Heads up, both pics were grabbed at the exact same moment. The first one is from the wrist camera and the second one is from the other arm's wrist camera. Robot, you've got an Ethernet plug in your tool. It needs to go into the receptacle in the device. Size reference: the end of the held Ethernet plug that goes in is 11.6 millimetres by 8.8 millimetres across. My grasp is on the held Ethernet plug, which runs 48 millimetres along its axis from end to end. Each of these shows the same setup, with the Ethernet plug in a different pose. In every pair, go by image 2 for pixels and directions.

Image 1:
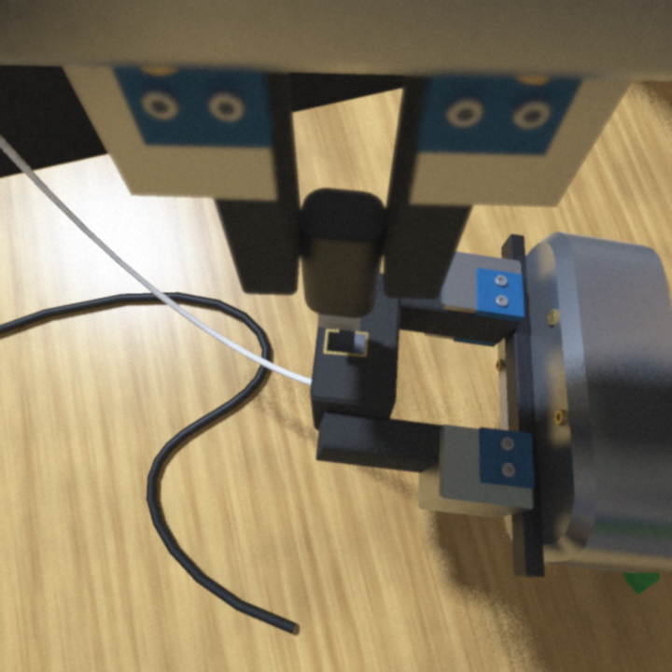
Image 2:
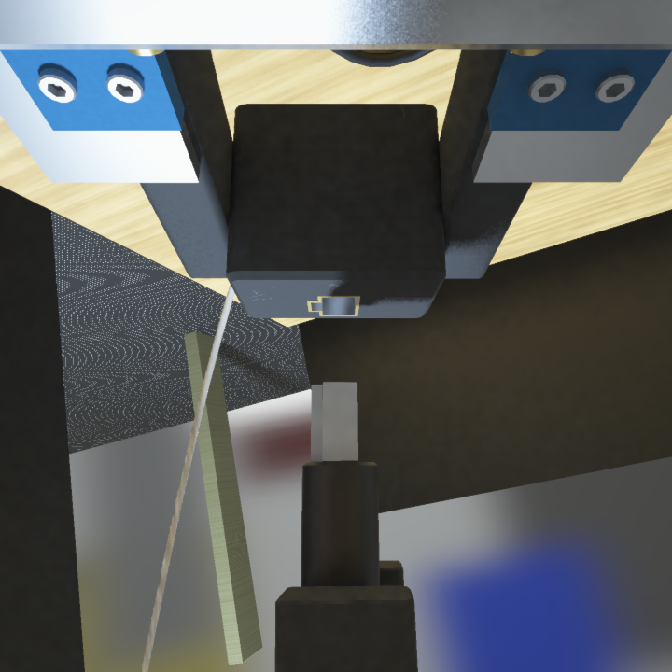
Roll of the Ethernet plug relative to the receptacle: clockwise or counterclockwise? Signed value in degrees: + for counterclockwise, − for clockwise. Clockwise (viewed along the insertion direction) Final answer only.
-1.6
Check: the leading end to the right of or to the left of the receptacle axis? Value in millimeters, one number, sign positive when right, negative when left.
0
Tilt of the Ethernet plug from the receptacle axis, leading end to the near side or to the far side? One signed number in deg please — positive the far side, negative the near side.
-0.1
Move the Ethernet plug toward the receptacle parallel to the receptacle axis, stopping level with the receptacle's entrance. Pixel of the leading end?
[338, 309]
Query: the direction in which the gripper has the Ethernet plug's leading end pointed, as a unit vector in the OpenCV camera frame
[0.00, -0.97, 0.26]

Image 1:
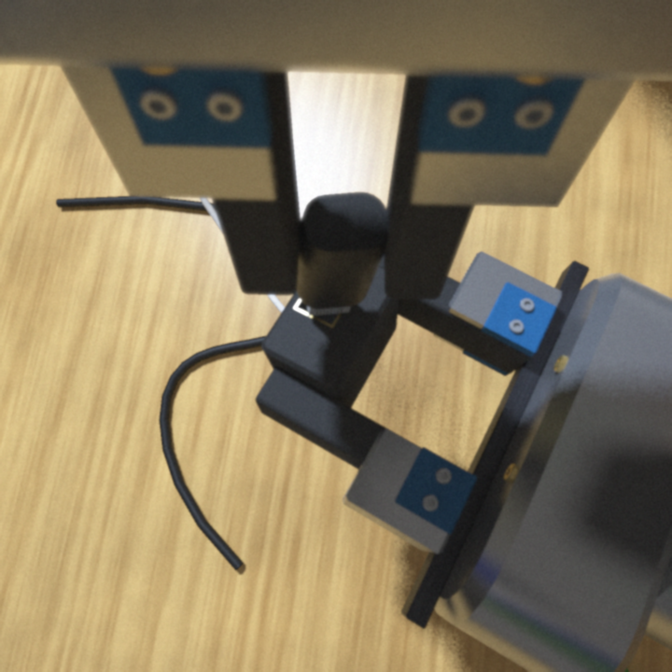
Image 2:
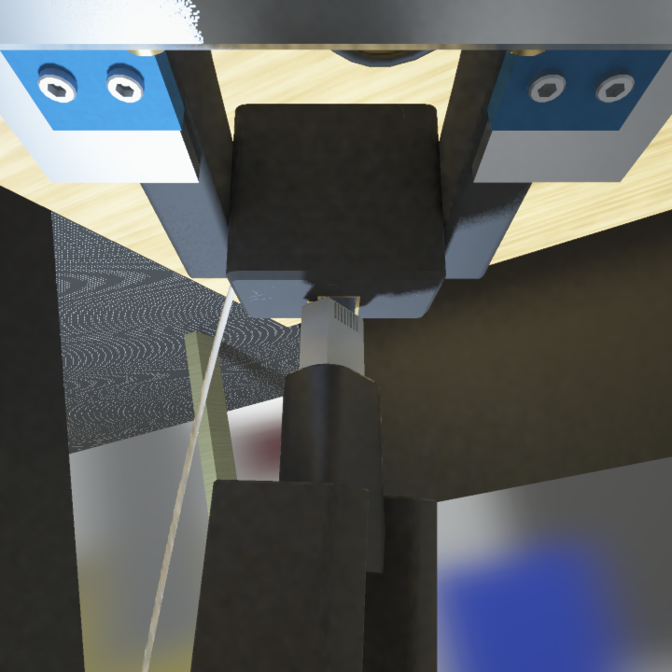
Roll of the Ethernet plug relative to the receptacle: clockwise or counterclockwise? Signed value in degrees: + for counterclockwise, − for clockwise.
+37.9
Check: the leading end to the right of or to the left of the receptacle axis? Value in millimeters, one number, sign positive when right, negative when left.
-1
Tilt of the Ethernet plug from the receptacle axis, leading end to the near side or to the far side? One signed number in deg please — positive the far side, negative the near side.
+11.2
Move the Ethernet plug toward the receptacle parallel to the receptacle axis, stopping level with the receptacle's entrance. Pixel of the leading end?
[333, 303]
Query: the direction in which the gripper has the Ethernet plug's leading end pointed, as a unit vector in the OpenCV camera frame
[0.00, -0.90, 0.44]

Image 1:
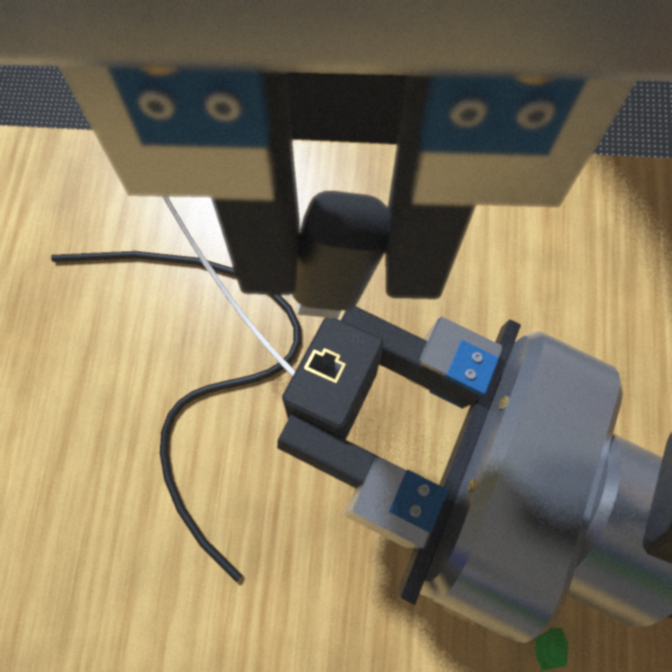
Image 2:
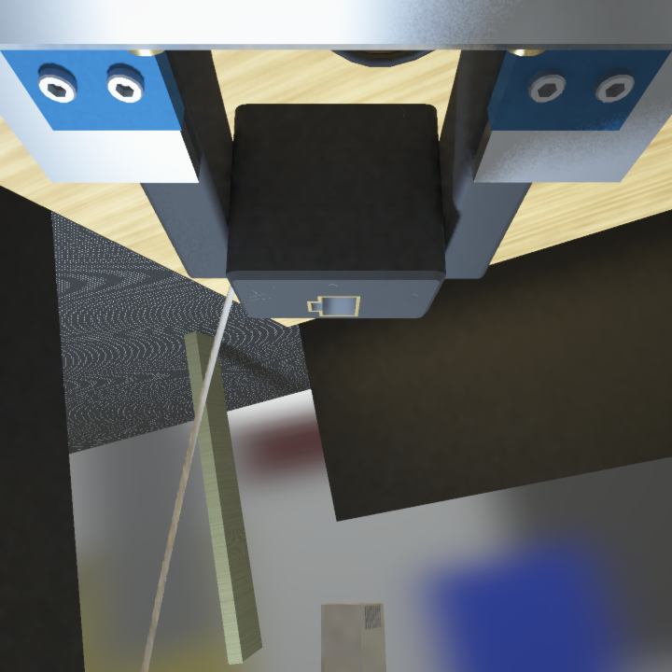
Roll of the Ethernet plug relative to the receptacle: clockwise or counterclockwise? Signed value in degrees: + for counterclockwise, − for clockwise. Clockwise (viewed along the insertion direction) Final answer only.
+24.0
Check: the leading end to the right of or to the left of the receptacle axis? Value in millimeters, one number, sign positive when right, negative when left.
+3
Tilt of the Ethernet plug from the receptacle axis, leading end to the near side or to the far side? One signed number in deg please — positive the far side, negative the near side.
+10.3
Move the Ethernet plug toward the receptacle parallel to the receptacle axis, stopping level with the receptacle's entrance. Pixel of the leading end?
[352, 306]
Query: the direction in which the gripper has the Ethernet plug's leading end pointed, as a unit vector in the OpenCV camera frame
[-0.01, -0.90, 0.43]

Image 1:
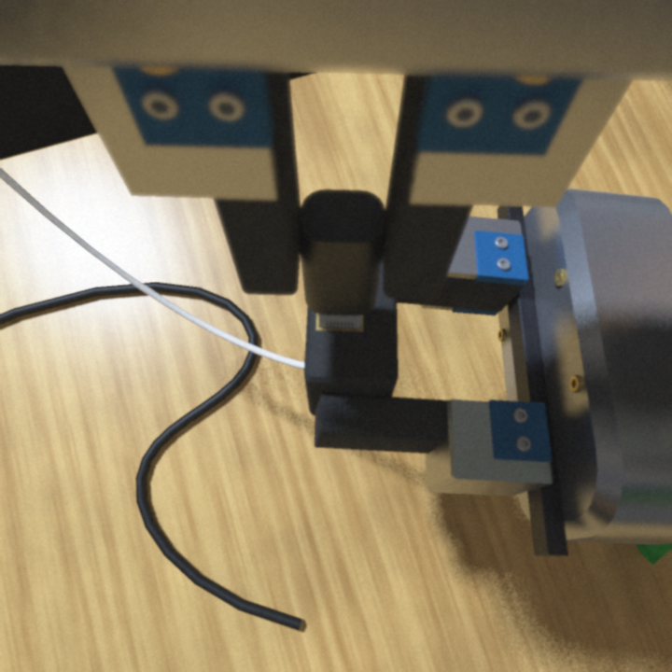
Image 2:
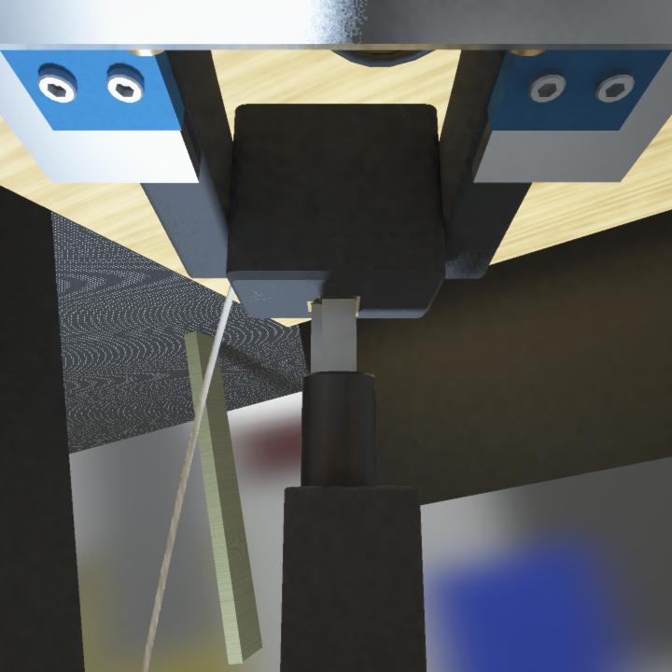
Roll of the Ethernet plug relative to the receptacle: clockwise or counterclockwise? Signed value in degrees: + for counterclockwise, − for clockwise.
0.0
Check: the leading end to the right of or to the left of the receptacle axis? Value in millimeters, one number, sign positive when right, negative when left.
0
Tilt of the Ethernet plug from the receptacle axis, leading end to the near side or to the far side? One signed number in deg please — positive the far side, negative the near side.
0.0
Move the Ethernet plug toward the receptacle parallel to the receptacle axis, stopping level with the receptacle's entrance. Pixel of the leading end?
[338, 306]
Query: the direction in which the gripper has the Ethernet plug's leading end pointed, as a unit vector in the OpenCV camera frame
[0.00, -0.97, 0.26]

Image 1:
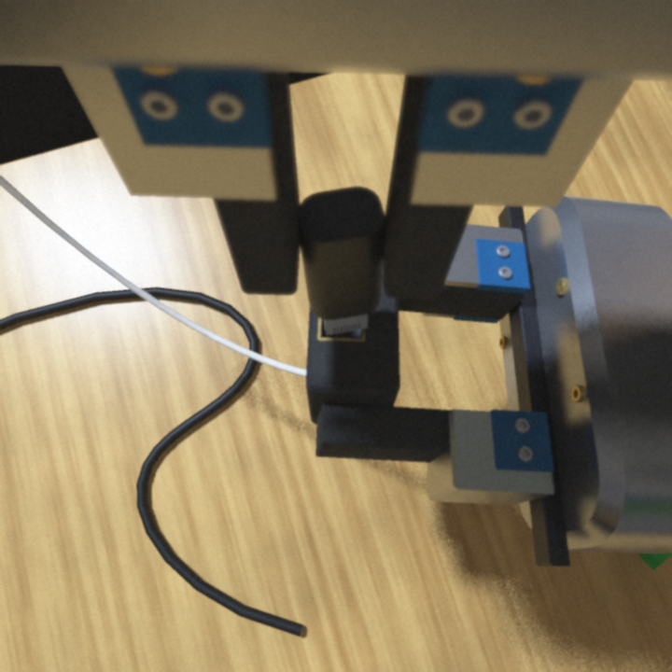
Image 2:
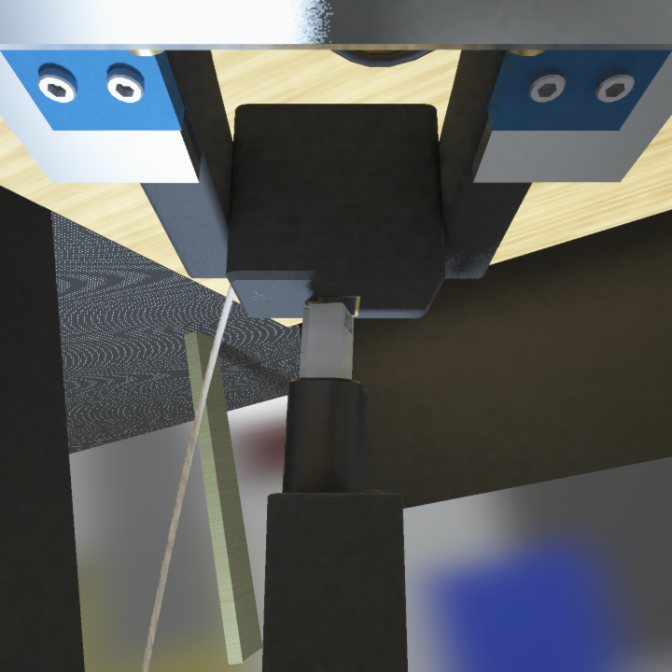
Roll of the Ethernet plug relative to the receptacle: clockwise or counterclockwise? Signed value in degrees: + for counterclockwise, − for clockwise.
+11.8
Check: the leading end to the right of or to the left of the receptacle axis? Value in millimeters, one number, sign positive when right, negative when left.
-1
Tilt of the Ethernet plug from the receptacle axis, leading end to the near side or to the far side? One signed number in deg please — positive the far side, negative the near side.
-2.0
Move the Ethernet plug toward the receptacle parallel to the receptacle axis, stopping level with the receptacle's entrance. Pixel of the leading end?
[332, 305]
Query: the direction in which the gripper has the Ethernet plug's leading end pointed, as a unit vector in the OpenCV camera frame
[0.04, -0.97, 0.22]

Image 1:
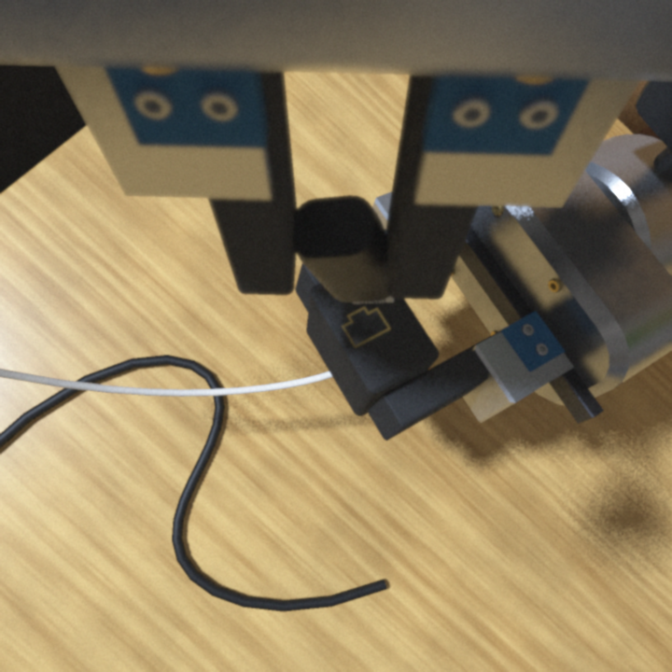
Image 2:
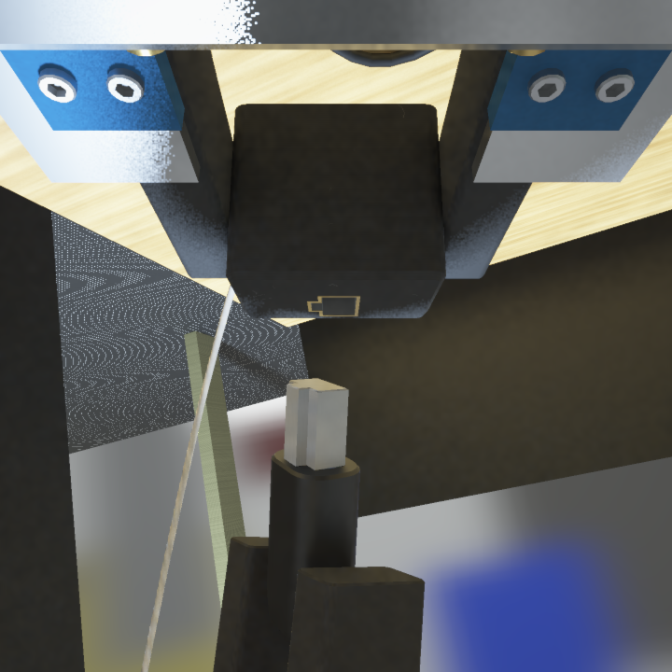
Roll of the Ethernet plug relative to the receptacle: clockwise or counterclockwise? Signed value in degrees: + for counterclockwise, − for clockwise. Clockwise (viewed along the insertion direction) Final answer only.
-32.0
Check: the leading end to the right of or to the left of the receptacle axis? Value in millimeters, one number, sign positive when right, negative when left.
-4
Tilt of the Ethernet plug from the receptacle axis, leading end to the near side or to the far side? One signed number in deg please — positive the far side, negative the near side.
-20.7
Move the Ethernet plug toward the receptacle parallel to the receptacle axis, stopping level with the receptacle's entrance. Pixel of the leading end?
[318, 303]
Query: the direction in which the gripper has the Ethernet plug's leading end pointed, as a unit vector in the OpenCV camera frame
[0.05, -0.99, -0.10]
